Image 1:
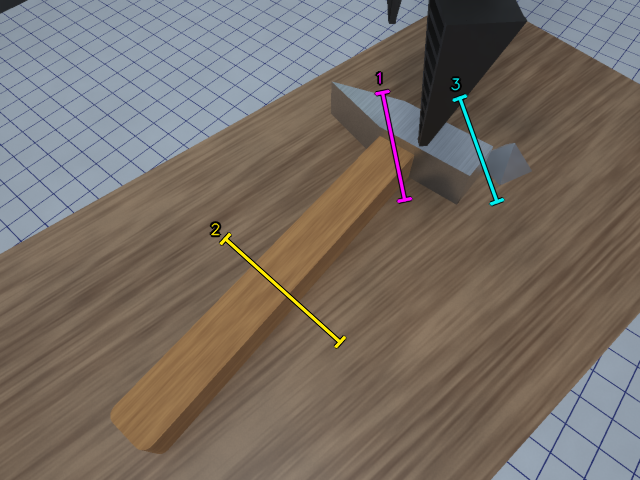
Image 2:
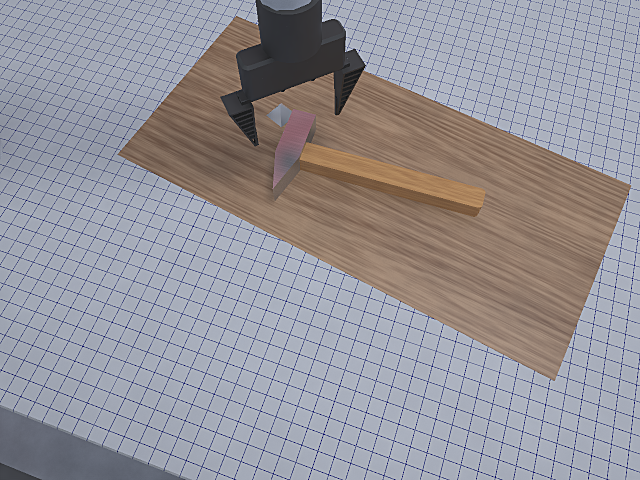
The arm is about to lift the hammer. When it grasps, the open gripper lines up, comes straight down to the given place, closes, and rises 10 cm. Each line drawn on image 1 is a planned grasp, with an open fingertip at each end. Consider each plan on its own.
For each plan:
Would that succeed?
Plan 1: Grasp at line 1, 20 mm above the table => No.
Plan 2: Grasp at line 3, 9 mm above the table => No.
